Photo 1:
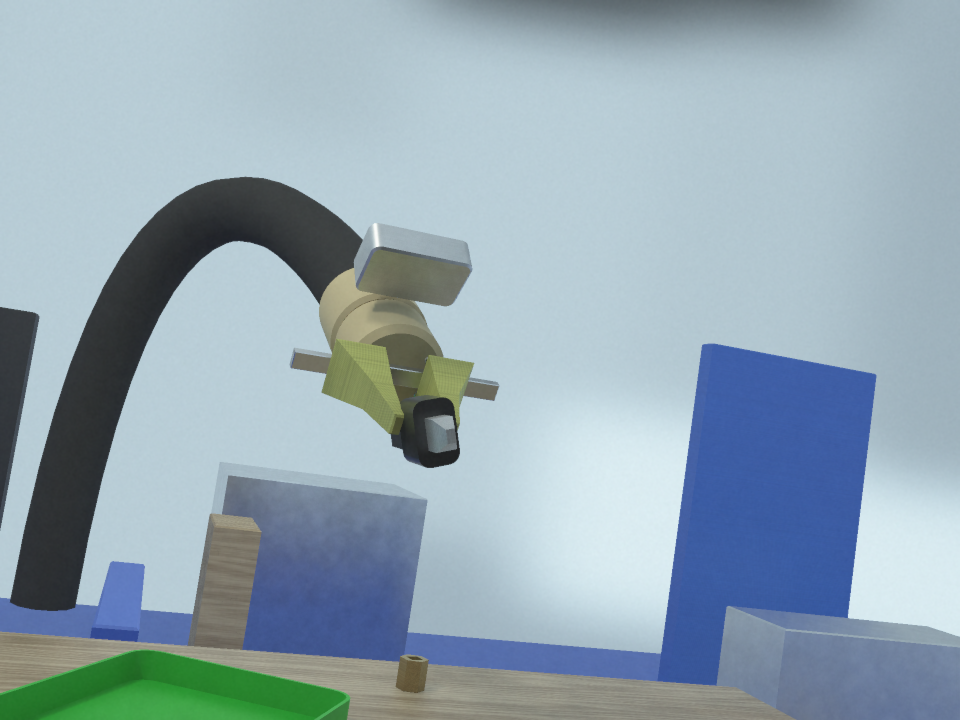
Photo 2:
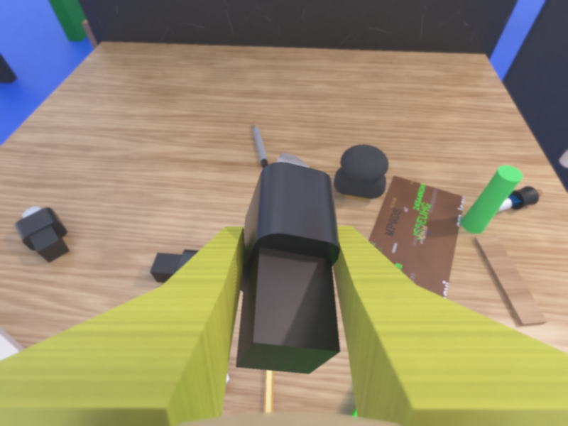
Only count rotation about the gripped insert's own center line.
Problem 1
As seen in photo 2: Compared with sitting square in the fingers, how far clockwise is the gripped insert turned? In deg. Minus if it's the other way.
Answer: 18
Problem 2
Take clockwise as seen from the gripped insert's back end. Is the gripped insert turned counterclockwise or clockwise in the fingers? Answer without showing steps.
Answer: Clockwise
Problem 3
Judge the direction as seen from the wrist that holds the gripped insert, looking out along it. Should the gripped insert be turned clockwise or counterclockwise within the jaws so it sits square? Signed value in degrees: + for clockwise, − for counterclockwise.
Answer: -18
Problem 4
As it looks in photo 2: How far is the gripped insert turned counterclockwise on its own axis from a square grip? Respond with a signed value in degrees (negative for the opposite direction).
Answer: -18
